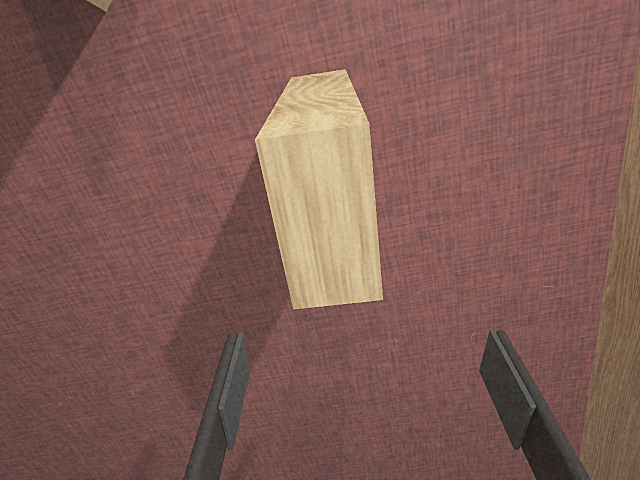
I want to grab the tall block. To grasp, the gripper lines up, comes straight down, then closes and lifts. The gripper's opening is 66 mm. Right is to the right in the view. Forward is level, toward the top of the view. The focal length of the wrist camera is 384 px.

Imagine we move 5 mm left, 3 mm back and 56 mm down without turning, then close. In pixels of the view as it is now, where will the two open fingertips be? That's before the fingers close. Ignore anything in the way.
[259, 256] and [419, 254]

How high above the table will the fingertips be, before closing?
93 mm

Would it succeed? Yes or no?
Yes

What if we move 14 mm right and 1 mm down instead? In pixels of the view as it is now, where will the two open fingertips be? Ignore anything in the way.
[297, 350] and [533, 348]

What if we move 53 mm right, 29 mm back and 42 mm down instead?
[399, 328] and [561, 327]
